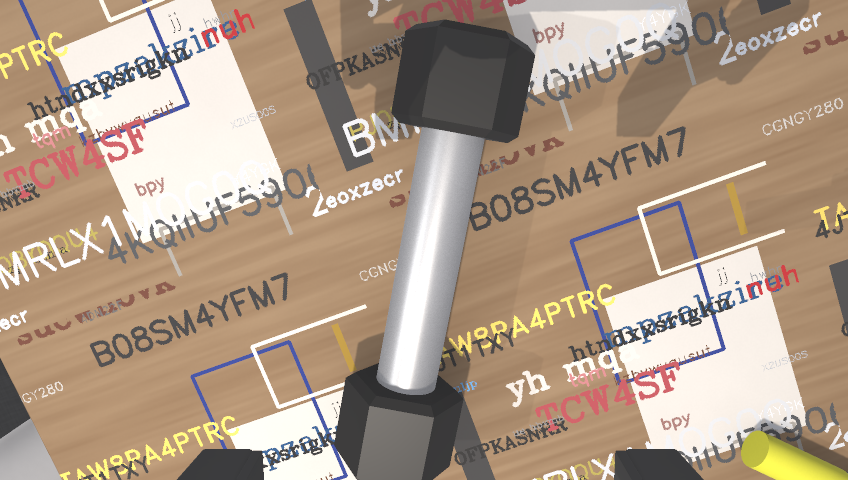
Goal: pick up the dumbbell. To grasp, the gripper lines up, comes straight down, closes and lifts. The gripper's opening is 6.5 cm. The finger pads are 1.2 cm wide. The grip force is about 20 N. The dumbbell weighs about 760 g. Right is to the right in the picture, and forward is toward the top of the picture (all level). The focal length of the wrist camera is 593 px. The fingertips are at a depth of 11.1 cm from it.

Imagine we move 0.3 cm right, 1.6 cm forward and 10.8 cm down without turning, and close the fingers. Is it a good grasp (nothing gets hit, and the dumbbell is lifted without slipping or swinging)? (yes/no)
no
